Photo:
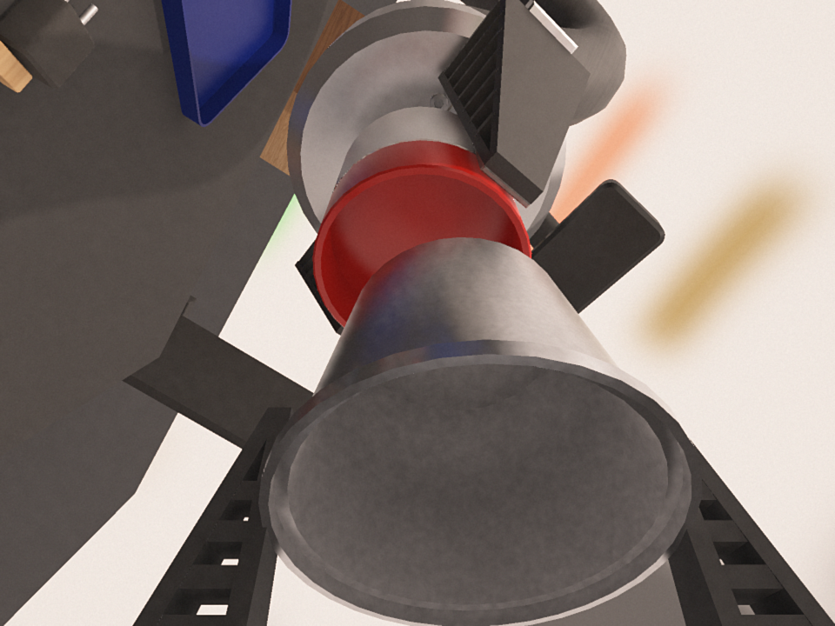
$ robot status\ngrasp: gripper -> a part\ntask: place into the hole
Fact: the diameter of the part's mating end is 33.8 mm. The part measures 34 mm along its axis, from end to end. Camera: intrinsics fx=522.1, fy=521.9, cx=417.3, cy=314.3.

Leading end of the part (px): [457, 333]
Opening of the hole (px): [422, 272]
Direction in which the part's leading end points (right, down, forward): [0.00, -0.56, 0.83]
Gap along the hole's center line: 20 mm
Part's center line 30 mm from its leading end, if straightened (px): [474, 492]
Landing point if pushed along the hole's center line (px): [450, 270]
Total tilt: 1°
